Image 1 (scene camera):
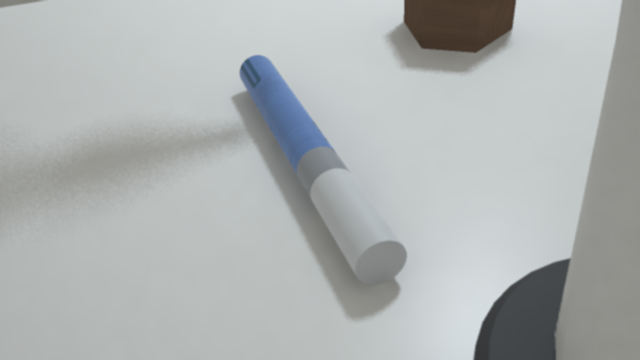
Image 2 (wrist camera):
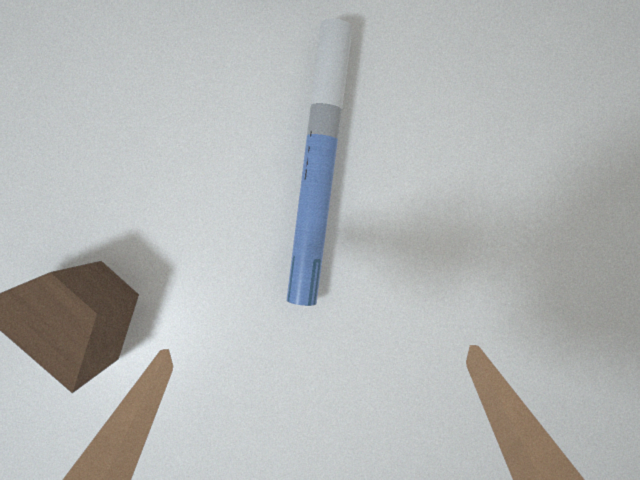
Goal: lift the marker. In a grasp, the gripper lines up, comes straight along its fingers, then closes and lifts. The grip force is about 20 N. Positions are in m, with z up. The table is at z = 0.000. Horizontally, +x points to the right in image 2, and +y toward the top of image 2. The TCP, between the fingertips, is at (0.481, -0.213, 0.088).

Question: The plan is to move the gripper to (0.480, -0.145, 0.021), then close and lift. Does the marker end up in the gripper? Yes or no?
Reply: No

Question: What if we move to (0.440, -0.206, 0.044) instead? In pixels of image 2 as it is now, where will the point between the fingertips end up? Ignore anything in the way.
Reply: (223, 304)

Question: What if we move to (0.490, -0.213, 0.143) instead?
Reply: (372, 468)

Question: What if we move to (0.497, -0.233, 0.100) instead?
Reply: (374, 439)
